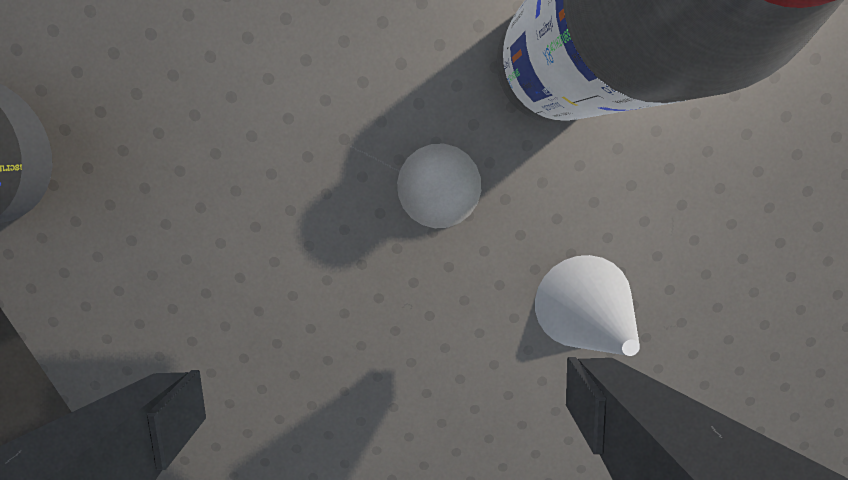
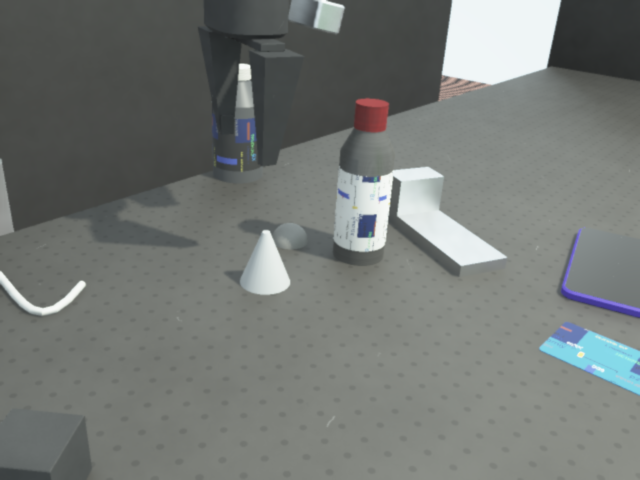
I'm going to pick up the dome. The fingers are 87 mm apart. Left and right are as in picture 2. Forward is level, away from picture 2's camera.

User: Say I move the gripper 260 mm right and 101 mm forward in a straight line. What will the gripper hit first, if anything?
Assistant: The bottle
